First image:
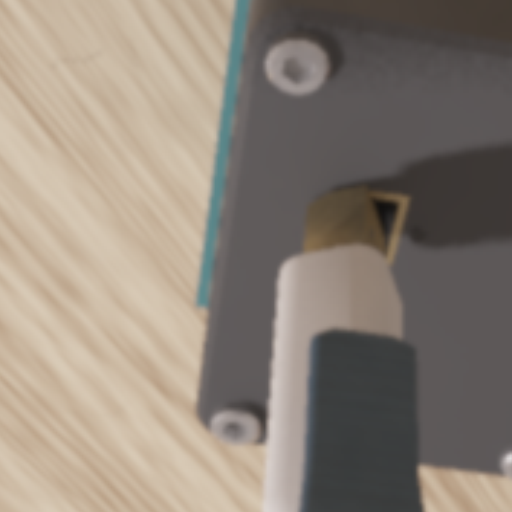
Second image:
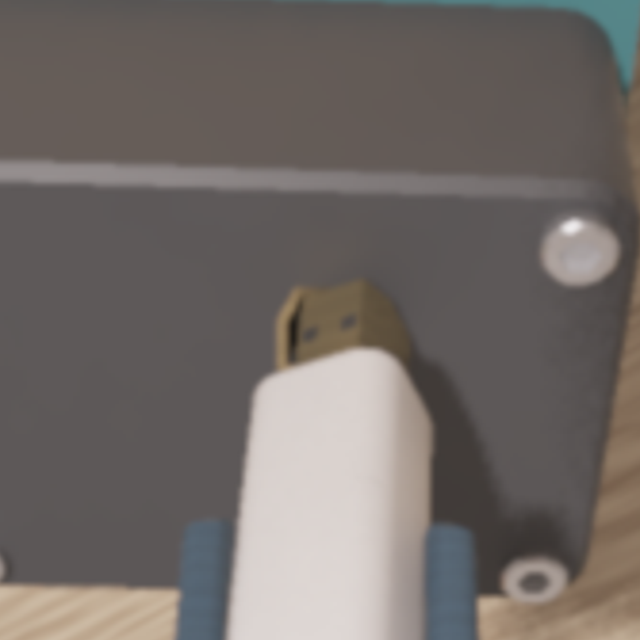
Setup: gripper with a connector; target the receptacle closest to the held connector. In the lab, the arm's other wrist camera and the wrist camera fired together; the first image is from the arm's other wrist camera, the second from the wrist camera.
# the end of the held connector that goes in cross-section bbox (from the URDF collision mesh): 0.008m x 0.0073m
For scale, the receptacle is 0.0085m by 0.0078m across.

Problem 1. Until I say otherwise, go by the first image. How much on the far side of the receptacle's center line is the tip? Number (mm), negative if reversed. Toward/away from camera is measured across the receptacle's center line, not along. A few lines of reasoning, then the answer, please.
The first image: tip at (344, 216), receptacle at (360, 225)
The second image: tip at (350, 317), receptacle at (335, 331)
Let g be the gap along the axis, d the offset away from the first image's camera, and s the offset to the right in the first image
s ≈ -1.8 mm
In the first image it looks -0.9 mm out along the axis: 0.62 g + 0.78 d + 0.01 s = -0.9
In the second image it looks 1.3 mm across the axis (right is positive): -0.99 d + 0.16 s = 1.3
Solving: g = 0.6 mm, d = -1.6 mm
Final answer: -1.6

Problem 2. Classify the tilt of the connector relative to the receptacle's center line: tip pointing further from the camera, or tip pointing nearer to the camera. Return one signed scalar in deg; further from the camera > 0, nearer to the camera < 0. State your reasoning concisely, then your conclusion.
If it were straight, the connector would be seen about 38° from end-on
It's seen about 40° from end-on
Its rear end leans 40 - 38 = 2° further from the camera, so its tip points nearer to the camera
Final answer: -2

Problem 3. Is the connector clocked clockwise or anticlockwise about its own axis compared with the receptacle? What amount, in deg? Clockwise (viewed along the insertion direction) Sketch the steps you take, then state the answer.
Across its tip, its midline runs from (313, 222) to (375, 210)
Matched to the receptacle, that would run from (312, 211) to (376, 221)
So it's rolled about 26° anticlockwise
Final answer: anticlockwise, 26°

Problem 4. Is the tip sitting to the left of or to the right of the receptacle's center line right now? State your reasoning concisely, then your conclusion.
Tip at (344, 216), receptacle at (360, 225)
Gap along the axis ≈ 0.6 mm
Pushed straight in, it lands at (344, 213)
Its miss has a component of 15.9 px to the left
Scale that way ≈ 8.75 px/mm
Offset = 15.9 / 8.75 = 1.8 mm
Final answer: left

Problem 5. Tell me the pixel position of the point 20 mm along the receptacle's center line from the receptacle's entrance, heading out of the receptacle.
(358, 344)

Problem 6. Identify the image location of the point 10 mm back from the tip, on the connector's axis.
(342, 276)

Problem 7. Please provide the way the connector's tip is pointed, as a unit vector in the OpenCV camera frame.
[0.00, -0.76, 0.65]

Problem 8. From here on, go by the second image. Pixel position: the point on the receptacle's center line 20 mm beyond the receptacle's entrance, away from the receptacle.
(331, 489)

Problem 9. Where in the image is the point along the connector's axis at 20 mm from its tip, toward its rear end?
(338, 476)

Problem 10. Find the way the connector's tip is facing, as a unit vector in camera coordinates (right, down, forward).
[0.03, -0.74, 0.67]

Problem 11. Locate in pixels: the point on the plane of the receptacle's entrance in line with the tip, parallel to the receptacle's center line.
(350, 313)
